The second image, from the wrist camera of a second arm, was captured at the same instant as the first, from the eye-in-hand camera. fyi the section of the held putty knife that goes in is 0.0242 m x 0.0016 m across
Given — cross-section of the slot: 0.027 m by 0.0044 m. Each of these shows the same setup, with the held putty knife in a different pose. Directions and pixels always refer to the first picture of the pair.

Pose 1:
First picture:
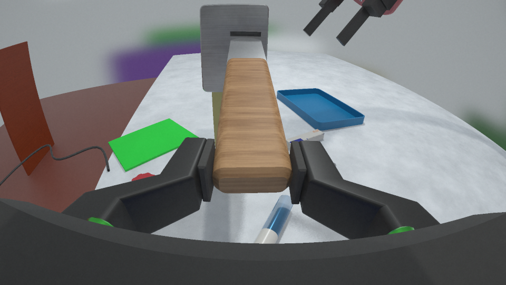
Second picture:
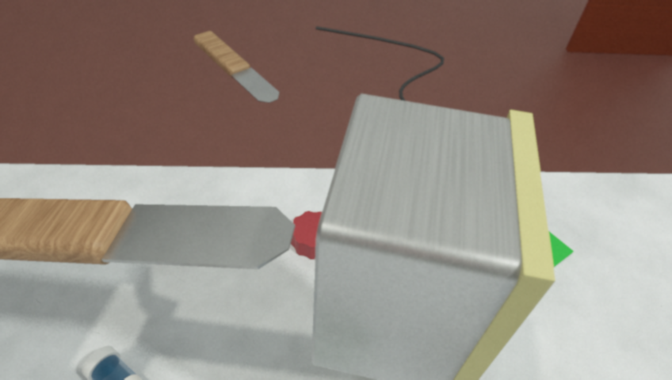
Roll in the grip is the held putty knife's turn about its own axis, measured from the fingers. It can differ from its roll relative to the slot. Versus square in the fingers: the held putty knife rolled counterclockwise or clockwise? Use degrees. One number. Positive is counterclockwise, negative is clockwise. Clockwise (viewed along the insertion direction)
0
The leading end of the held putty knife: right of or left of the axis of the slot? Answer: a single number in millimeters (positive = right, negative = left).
+1
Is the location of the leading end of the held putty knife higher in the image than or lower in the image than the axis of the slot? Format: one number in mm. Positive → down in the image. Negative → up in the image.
+3
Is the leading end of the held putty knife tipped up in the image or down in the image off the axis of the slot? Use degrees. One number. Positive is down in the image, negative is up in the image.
-11
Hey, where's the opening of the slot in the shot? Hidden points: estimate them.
(245, 33)
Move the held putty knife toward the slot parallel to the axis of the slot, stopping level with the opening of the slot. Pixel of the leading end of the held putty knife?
(246, 37)
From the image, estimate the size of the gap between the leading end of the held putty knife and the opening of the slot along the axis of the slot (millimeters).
11

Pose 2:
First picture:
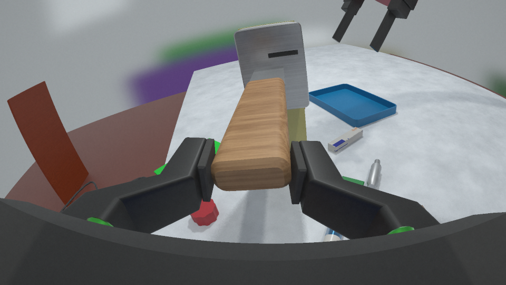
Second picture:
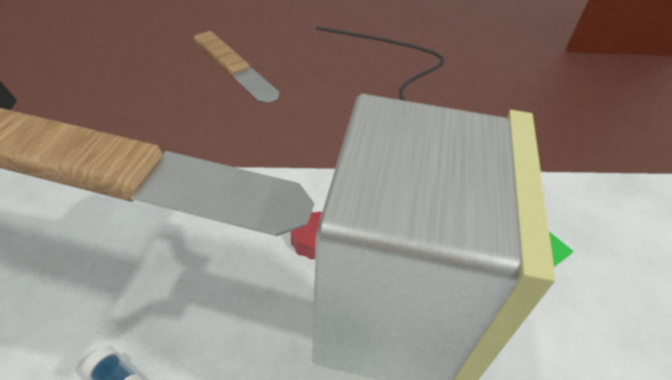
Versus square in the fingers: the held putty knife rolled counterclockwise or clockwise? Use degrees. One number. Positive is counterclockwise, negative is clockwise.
+12
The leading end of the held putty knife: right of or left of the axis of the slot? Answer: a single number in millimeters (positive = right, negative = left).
-12
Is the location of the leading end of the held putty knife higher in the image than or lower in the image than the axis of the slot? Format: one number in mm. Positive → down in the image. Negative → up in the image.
+11
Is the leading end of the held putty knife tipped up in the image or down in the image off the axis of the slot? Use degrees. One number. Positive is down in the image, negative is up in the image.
0
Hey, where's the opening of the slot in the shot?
(283, 53)
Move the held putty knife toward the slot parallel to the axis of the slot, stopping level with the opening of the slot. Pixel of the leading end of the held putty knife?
(269, 64)
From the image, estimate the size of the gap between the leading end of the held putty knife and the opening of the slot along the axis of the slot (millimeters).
9
